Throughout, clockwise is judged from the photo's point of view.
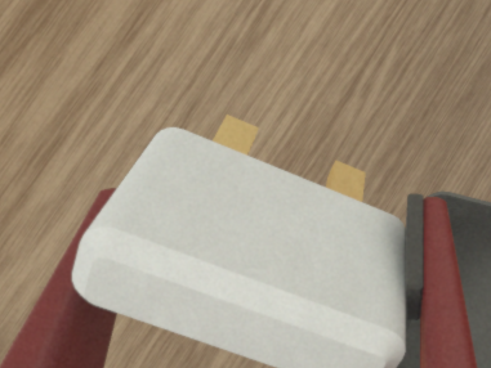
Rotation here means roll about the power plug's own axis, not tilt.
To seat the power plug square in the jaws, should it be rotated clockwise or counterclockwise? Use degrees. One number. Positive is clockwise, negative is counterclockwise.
-24
